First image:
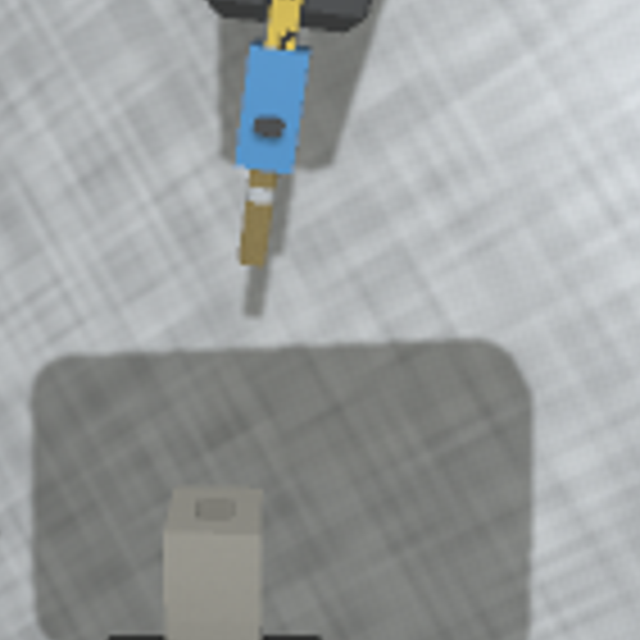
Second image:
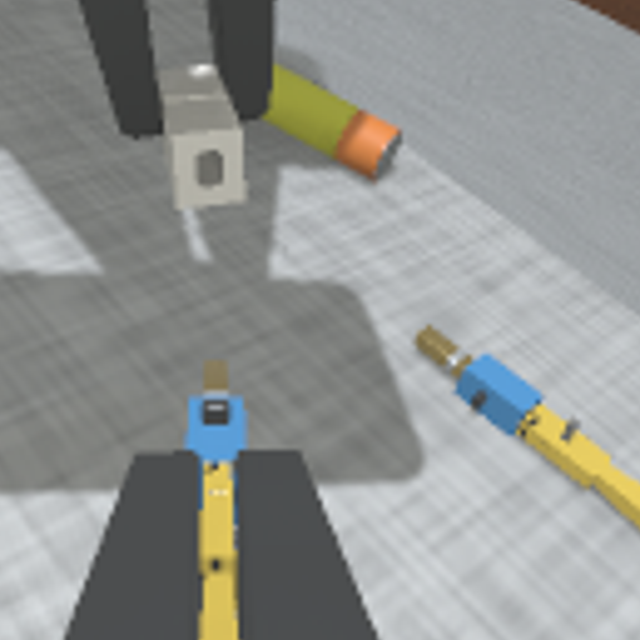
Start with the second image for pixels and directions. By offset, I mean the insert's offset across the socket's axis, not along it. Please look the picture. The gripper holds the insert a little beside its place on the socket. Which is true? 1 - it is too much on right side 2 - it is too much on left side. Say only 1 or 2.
2
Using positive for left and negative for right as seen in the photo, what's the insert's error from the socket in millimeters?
+6.6 mm
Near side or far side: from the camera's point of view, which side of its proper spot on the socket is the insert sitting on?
Far side
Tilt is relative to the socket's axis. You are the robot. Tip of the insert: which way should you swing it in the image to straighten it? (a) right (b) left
b
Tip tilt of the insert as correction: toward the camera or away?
As correction, the tip should be tilted 8° toward the camera.
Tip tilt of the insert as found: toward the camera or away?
As found, the tip is tilted 8° away from the camera.
